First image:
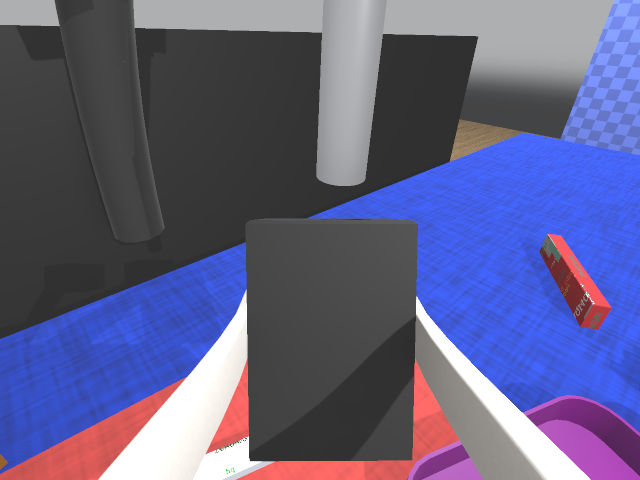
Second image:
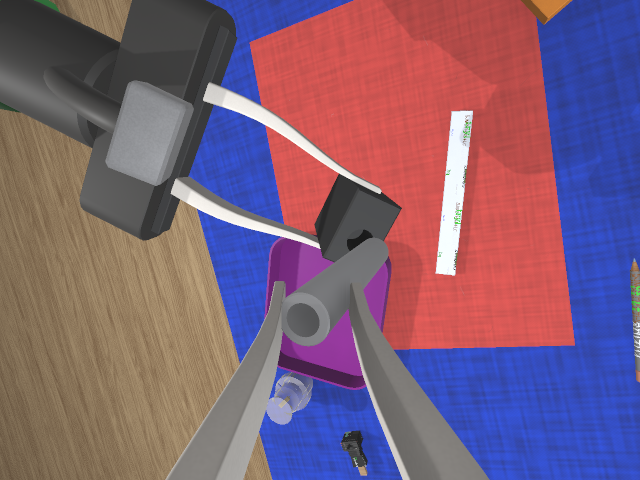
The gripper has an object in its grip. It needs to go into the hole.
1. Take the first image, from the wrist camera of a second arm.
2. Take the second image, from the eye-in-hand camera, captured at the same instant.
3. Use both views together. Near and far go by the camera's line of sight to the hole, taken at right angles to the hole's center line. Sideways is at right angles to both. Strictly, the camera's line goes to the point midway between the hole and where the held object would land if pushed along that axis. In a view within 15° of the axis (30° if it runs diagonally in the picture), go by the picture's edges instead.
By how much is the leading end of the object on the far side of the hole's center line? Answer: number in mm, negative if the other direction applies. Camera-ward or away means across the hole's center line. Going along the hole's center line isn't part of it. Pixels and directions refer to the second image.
2.9
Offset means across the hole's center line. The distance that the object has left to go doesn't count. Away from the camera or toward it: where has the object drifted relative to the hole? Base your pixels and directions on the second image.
Away from it
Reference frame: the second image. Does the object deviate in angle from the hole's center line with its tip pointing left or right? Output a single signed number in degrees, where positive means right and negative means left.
16
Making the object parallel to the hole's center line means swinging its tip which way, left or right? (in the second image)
left
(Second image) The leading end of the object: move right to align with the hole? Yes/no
no
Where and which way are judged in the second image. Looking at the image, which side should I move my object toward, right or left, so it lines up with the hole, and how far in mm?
Left, 3.4 mm
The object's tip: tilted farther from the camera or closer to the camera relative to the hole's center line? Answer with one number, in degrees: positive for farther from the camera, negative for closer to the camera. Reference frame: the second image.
22
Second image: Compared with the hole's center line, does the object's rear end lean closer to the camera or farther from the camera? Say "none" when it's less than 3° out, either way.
closer
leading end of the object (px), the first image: (340, 176)
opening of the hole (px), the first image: (346, 219)
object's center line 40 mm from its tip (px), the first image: (353, 16)
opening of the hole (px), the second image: (360, 242)
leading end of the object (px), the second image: (374, 251)
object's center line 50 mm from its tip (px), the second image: (346, 277)
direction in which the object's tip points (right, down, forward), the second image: [0.35, -0.16, 0.92]
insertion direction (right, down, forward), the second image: [-0.09, -0.34, 0.94]
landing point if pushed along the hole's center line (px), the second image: (368, 243)
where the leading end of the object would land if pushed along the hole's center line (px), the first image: (340, 219)
